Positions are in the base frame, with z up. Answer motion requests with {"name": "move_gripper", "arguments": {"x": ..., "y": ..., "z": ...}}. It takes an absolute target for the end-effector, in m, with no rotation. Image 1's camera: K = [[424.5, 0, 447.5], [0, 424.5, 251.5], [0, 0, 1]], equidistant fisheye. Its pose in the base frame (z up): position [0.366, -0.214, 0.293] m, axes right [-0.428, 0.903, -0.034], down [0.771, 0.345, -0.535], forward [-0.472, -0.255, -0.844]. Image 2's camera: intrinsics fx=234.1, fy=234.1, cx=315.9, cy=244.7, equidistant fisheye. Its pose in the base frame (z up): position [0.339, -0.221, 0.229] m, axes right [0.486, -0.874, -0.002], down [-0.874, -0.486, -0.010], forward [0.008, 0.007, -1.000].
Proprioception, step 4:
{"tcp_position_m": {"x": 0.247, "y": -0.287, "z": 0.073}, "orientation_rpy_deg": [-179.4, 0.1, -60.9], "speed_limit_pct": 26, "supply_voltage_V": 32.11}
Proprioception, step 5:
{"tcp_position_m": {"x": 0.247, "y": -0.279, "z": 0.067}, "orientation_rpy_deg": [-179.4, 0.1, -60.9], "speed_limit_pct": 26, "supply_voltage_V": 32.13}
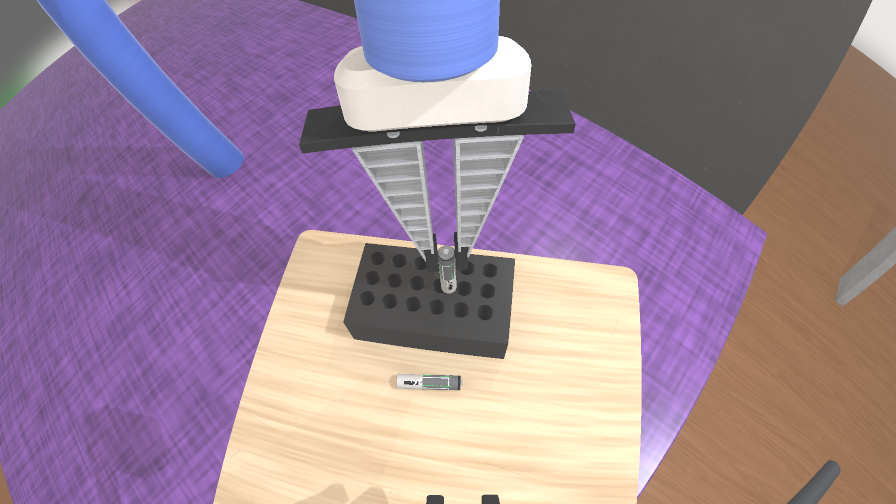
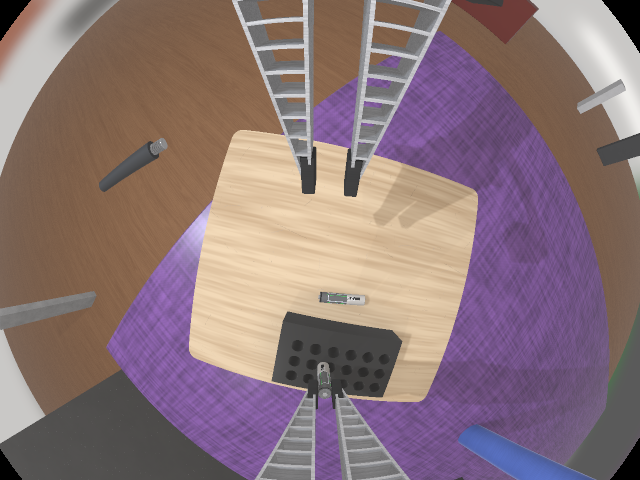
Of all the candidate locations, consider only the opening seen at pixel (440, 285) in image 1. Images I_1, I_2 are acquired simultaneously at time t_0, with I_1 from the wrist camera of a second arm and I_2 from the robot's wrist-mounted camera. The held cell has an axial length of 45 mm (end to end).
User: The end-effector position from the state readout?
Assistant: {"x": 0.247, "y": -0.279, "z": 0.067}

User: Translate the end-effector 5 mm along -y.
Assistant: {"name": "move_gripper", "arguments": {"x": 0.247, "y": -0.284, "z": 0.067}}
